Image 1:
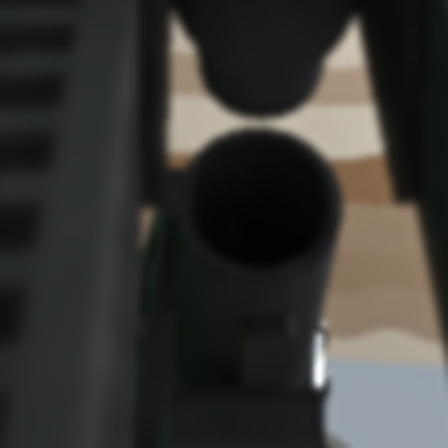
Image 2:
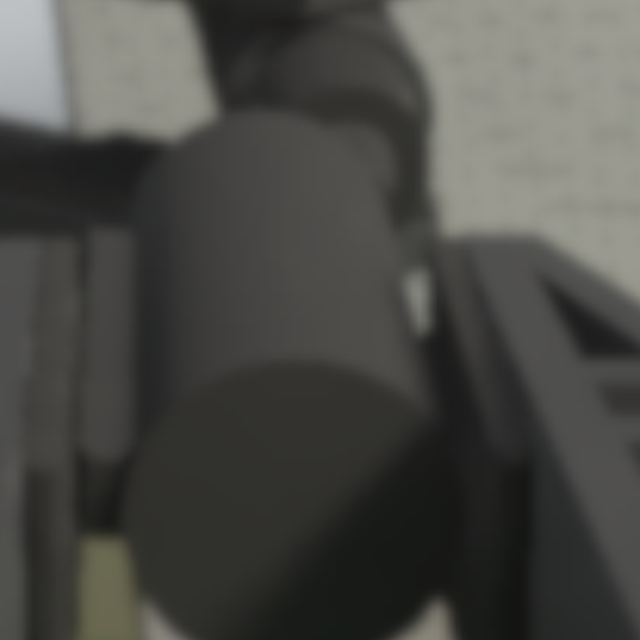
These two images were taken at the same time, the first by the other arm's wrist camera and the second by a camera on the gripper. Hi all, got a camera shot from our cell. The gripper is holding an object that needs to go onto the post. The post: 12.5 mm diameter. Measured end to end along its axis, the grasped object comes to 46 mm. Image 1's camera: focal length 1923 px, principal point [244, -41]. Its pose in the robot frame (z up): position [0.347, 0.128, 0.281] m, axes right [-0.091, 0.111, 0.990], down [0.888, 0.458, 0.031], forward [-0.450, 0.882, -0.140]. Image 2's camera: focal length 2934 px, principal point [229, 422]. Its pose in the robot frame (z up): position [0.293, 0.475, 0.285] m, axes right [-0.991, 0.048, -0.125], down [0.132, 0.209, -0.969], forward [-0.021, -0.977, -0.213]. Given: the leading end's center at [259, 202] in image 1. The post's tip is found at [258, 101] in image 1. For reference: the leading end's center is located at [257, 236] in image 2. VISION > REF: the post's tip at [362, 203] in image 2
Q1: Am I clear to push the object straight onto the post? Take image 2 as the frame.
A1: Not yet. Swing the object's tail end 2.3° right, pivoting on its leading end. Move the object 6.8 mm right and 2.3 mm away from the camera. Then push it straight on.
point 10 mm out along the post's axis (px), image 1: [256, 141]
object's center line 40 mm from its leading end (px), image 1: [245, 335]
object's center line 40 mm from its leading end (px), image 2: [288, 475]
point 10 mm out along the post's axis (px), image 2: [380, 246]
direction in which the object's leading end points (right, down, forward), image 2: [-0.03, -0.35, 0.94]
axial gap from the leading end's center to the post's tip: 7.2 mm
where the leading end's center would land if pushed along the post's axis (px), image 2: [249, 205]
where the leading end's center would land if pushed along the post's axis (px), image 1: [261, 175]
